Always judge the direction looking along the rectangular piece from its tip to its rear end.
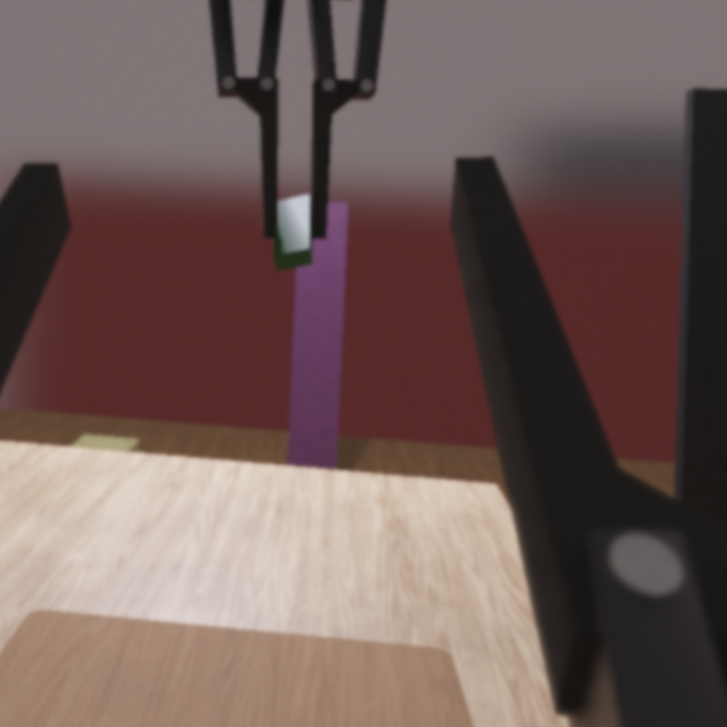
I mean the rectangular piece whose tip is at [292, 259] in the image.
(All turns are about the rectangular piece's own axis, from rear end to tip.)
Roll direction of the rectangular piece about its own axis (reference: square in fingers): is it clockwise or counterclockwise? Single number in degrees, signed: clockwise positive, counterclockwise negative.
-16
